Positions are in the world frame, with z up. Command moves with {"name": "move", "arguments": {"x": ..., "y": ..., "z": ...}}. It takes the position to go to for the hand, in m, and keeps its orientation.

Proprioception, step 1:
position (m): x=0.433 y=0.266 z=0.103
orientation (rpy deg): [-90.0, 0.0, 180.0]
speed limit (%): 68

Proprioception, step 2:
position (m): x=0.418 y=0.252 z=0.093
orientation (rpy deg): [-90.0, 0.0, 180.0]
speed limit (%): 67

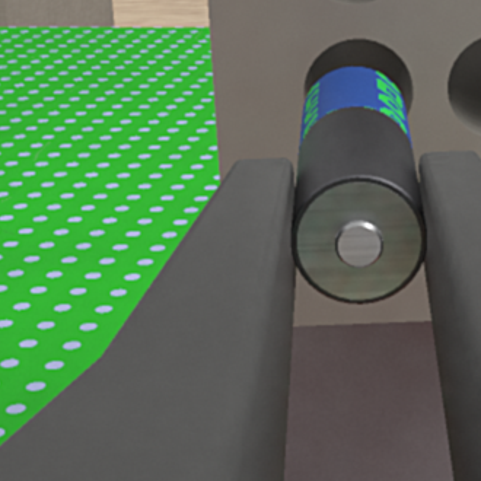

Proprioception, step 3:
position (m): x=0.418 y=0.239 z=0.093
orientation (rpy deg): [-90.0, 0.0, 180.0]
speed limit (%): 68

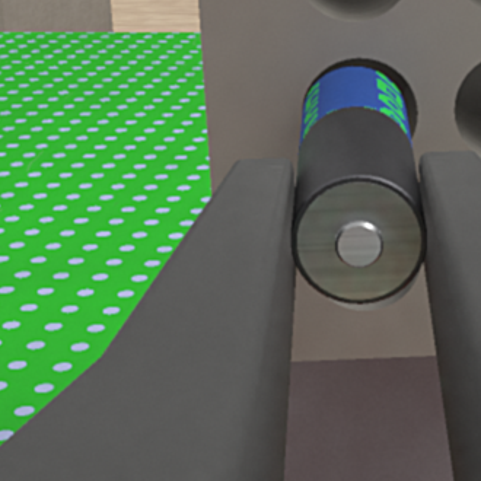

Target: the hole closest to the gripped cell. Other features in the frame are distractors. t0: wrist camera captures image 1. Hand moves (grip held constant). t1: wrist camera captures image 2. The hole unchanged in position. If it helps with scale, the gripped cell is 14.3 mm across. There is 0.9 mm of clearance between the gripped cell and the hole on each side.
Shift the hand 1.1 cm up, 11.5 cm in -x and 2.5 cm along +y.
{"name": "move", "arguments": {"x": 0.303, "y": 0.264, "z": 0.104}}

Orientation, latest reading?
[-90.0, 0.0, 180.0]
